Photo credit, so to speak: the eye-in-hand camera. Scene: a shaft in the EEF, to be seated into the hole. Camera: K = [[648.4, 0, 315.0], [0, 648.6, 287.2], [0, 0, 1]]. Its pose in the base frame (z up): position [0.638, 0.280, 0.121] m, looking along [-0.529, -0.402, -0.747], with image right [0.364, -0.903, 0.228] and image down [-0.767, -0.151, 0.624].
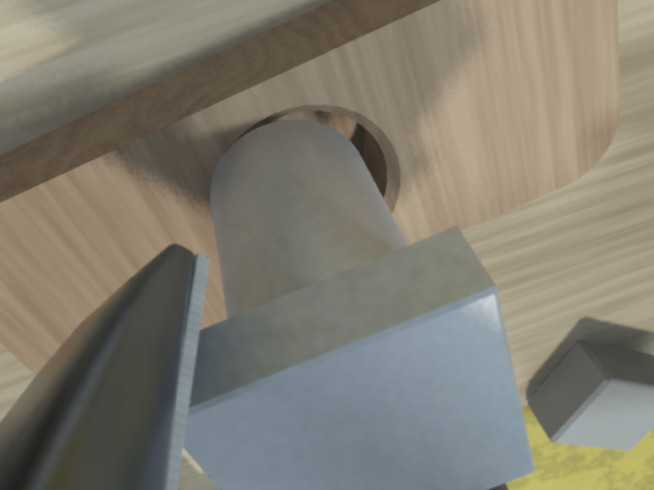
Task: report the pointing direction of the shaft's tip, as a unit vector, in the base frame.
[0.01, -0.03, -1.00]

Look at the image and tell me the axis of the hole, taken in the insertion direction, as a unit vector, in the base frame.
[0.00, 0.00, -1.00]

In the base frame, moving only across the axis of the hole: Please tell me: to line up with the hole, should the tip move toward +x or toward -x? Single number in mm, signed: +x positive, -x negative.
-1.0

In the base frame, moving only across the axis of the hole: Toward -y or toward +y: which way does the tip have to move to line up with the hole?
-y

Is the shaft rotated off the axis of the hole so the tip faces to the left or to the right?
right

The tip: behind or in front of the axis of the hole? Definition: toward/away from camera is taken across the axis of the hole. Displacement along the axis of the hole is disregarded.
in front

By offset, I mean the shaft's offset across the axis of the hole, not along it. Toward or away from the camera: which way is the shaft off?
Toward the camera

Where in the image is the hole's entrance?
(308, 196)

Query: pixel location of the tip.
(289, 193)

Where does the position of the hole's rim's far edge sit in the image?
(332, 258)

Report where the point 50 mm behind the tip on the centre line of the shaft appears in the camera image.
(359, 406)

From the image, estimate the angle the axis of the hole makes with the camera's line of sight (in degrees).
34 deg

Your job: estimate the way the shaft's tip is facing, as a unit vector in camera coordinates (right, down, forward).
[-0.20, -0.63, 0.75]

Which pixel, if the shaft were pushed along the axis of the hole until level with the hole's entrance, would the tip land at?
(287, 187)
